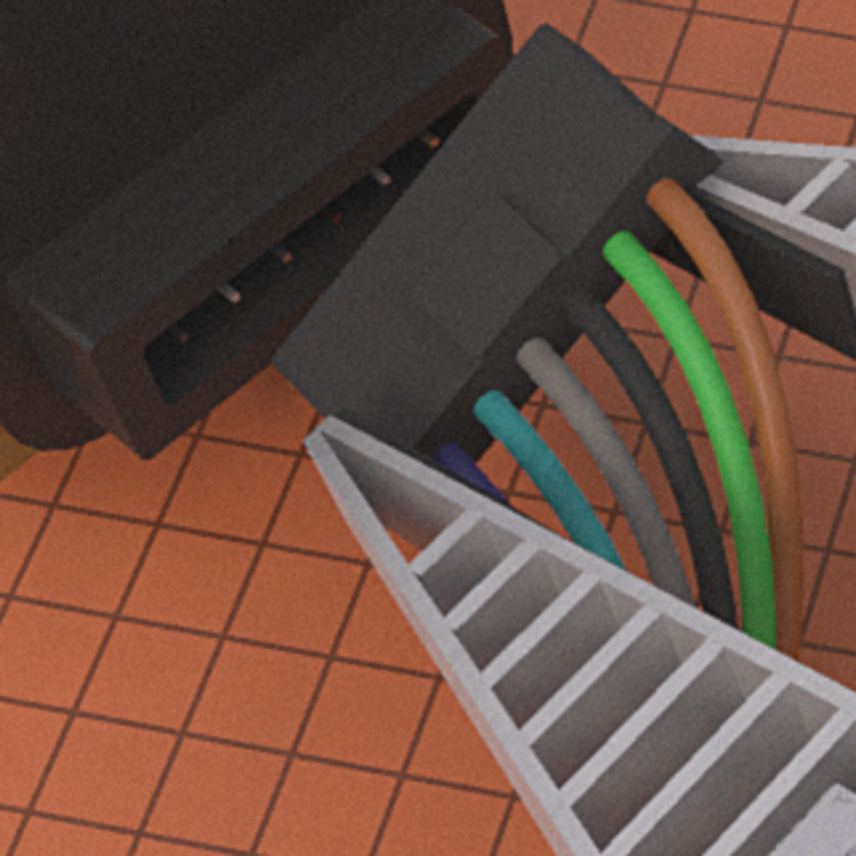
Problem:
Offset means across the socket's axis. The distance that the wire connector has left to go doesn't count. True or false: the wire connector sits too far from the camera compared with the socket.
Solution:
False

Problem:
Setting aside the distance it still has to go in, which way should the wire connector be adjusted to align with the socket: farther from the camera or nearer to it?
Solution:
Farther

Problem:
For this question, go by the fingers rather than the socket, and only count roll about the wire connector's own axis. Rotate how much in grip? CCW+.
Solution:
-29°

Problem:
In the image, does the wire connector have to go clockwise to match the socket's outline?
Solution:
Yes.

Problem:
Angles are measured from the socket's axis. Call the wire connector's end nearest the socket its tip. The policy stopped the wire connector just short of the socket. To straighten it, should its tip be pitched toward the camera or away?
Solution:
Its tip should be pitched toward the camera.

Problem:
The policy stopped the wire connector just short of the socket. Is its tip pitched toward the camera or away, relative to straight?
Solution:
Its tip is pitched away from the camera.

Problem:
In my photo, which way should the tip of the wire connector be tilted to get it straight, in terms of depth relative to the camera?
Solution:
Toward the camera

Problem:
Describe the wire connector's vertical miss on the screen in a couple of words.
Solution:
Too far up

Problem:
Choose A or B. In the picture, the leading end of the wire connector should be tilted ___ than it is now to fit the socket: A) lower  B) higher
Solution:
A

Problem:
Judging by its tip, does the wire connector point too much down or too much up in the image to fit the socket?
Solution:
up
